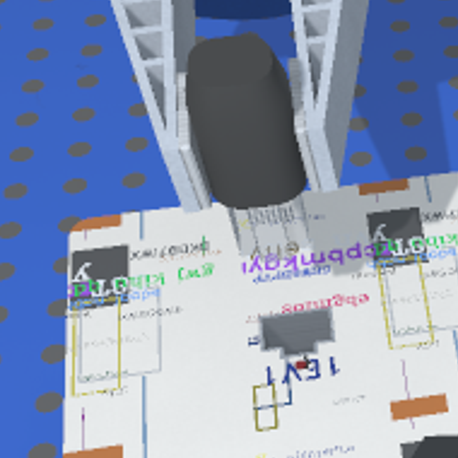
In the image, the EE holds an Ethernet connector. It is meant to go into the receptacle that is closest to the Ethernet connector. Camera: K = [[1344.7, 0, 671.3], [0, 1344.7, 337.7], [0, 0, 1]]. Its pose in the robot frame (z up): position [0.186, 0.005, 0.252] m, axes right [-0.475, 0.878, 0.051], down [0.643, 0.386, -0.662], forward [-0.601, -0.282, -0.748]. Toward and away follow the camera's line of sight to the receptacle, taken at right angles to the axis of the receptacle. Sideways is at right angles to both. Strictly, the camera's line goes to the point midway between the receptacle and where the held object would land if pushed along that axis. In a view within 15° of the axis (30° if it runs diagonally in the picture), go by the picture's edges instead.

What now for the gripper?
It's lined up and straight, so slide it straight in.
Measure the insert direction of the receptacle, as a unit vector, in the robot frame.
[-0.05, -0.05, -1.00]
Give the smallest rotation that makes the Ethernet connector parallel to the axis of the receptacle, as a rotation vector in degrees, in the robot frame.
[0, 0, 0]
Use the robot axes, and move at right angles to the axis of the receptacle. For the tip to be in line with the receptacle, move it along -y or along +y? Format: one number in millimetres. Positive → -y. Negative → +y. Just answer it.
0
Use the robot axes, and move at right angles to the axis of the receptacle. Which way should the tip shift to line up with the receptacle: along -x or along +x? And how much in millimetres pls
0 mm
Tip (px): (274, 238)
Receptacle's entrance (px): (296, 329)
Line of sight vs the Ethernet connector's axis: 43 degrees
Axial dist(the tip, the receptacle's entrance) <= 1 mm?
No
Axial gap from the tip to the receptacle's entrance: 26 mm
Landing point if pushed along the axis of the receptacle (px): (297, 328)
